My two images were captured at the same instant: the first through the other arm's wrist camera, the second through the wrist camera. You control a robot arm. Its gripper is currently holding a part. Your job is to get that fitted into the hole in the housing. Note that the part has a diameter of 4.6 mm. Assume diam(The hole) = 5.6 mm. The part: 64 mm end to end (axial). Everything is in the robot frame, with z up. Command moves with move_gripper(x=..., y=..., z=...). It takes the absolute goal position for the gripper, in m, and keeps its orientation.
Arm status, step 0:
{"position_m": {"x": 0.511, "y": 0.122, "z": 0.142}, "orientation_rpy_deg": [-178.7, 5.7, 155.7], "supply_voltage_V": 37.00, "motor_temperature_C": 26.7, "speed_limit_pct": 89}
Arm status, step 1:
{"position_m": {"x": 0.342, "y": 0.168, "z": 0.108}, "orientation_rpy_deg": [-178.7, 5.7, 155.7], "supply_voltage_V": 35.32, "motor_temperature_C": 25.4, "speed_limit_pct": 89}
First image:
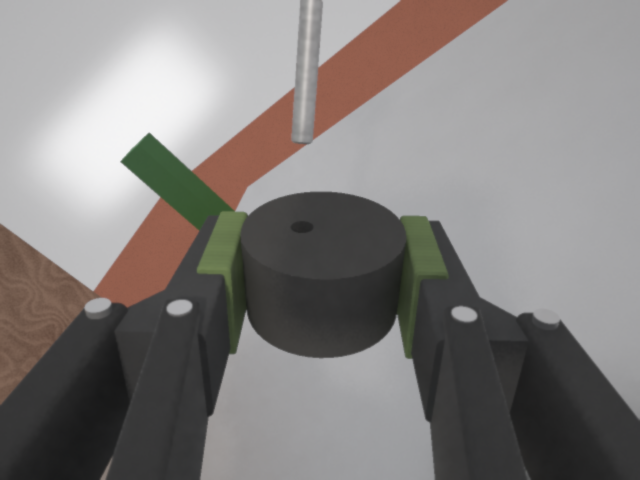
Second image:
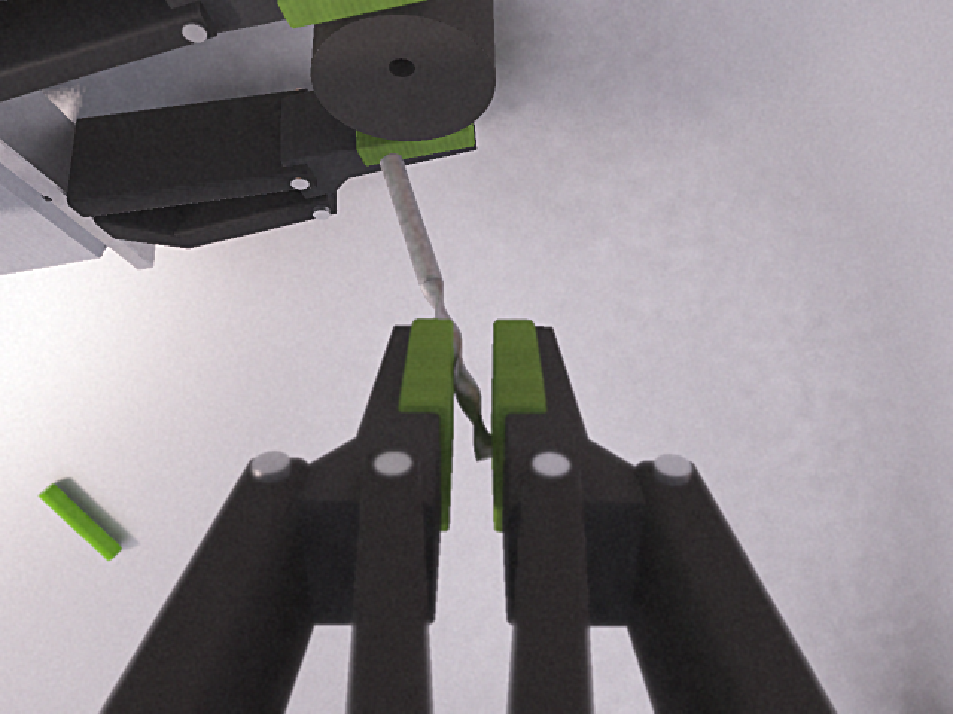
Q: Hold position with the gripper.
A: move_gripper(x=0.342, y=0.168, z=0.108)
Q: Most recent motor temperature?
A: 25.4 C
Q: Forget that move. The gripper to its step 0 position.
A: move_gripper(x=0.511, y=0.122, z=0.142)
